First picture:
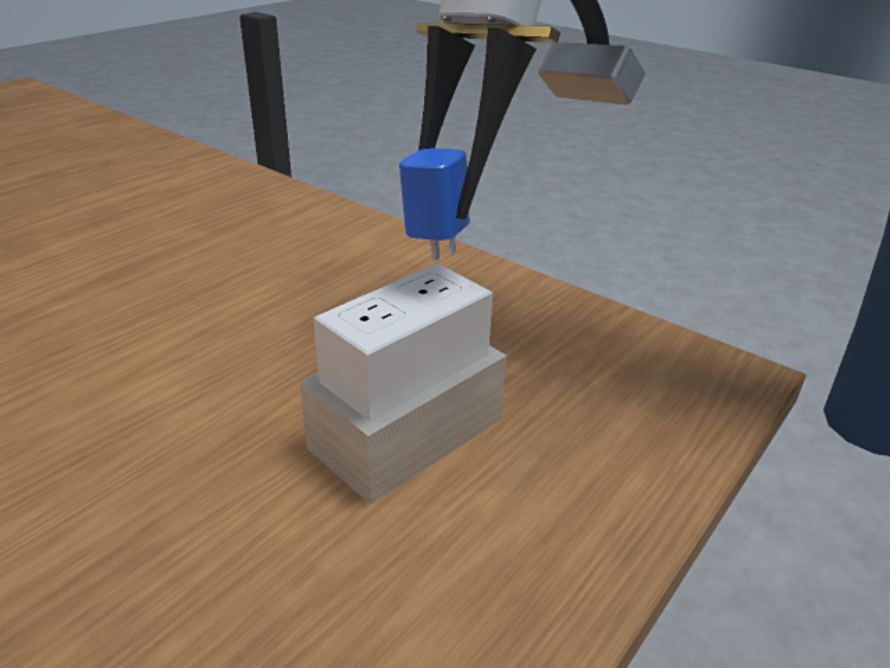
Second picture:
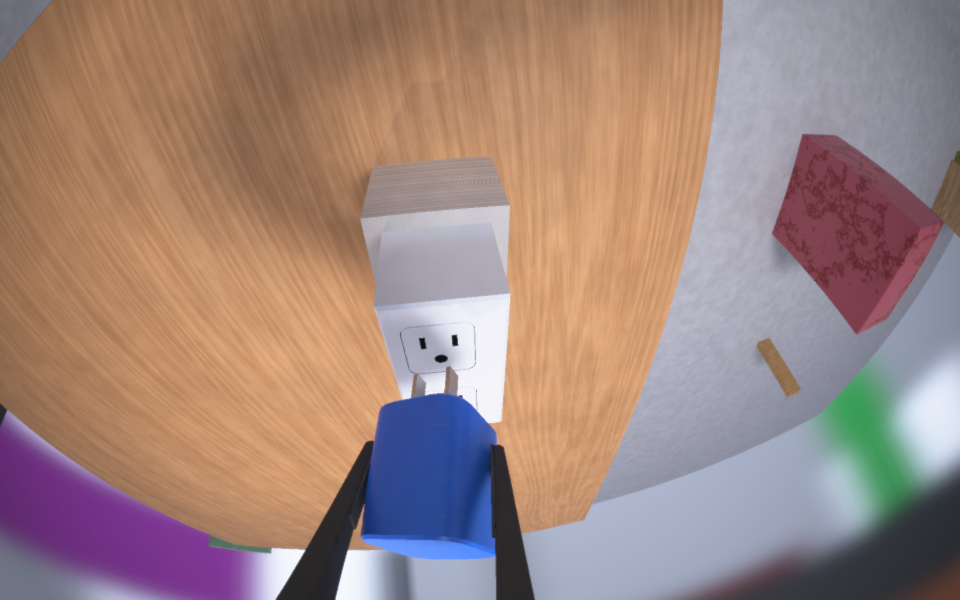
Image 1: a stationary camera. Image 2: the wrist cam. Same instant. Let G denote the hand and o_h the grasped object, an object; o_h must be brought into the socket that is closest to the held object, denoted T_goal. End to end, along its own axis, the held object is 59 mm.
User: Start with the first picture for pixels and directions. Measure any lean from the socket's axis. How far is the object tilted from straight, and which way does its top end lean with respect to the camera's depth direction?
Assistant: 6.1 degrees, top end away from the camera

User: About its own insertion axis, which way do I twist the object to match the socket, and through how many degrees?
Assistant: Clockwise, through 22.6 degrees.

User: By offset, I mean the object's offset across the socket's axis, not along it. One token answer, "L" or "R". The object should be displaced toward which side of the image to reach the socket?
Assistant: L

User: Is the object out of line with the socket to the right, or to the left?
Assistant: right

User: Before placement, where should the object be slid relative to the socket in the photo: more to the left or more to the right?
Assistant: It should be slid more to the left.

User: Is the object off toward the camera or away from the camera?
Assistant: away from the camera

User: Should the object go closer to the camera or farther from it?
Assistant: Closer

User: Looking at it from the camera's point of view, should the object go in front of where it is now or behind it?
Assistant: front

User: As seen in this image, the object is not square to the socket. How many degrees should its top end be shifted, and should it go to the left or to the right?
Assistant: 5.0 degrees, to the right

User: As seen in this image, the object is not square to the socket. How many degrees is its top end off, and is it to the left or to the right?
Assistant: 5.0 degrees, to the left

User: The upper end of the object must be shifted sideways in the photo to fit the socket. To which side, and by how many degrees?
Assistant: Right, 5.0°
